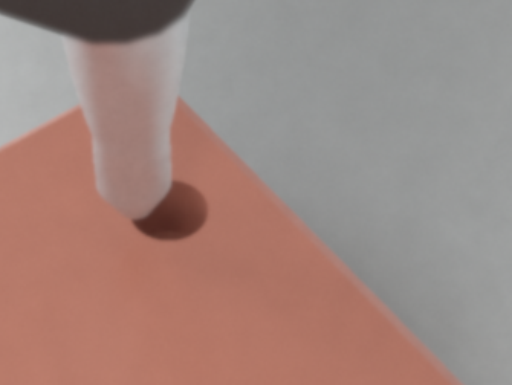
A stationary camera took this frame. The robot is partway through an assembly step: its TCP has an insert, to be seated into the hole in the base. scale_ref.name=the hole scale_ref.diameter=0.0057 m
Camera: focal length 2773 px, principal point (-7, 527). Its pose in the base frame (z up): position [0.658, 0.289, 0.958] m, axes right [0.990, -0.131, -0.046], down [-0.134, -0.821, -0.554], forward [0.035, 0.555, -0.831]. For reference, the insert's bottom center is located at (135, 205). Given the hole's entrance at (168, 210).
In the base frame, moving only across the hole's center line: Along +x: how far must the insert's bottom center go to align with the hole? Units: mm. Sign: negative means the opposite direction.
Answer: 3
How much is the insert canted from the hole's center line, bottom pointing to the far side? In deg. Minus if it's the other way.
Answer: 1.1
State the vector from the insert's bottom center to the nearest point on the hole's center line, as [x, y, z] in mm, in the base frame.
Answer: [2.7, 1.5, 0.0]
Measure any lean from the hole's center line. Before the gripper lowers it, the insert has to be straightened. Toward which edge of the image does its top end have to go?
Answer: Right
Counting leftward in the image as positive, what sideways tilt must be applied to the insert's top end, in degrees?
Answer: -2.0°
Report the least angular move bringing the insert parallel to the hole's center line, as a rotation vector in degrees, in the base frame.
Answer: [-1, 2, 0]
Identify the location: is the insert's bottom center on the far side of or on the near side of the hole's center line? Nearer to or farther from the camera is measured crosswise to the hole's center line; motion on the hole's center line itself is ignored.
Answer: Near side
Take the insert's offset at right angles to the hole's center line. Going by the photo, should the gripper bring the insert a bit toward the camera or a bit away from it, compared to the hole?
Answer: A bit away from the camera, 2 mm.
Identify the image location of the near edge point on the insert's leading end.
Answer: (135, 219)
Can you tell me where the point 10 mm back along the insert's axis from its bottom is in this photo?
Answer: (129, 112)
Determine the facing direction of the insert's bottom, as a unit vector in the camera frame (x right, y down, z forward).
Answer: [0.08, 0.54, 0.84]
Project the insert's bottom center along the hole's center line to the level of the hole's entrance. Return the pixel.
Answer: (135, 230)
